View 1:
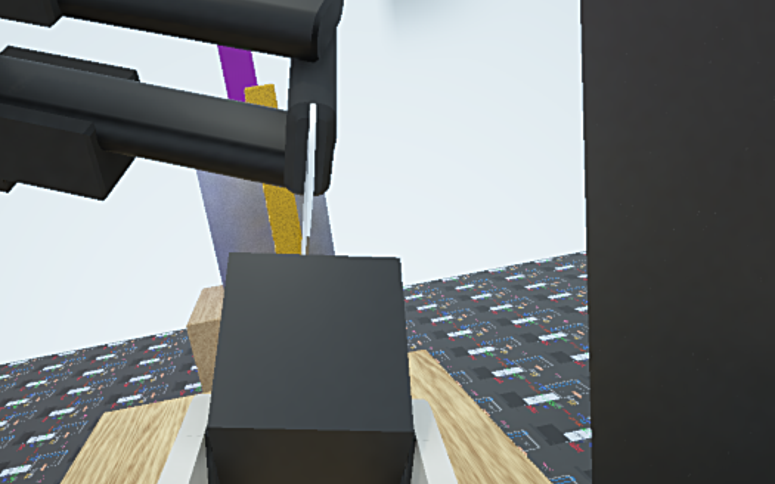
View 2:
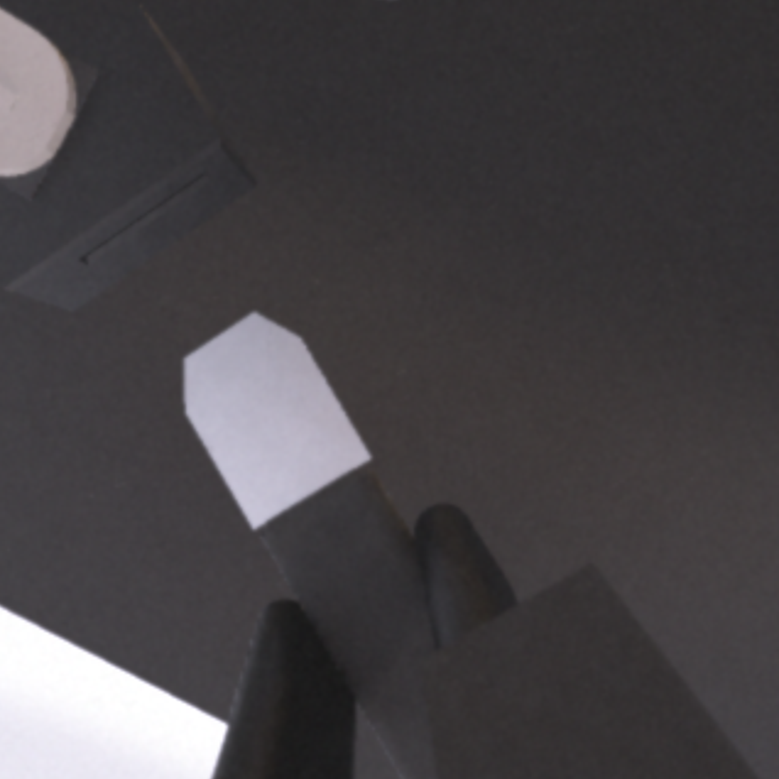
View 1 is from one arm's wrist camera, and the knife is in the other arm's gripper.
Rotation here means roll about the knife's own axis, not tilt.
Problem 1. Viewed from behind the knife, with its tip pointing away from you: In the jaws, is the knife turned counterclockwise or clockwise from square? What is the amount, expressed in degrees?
counterclockwise, 3°
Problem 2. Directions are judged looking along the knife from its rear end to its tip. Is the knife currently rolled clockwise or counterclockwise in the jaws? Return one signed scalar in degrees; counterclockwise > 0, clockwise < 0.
3
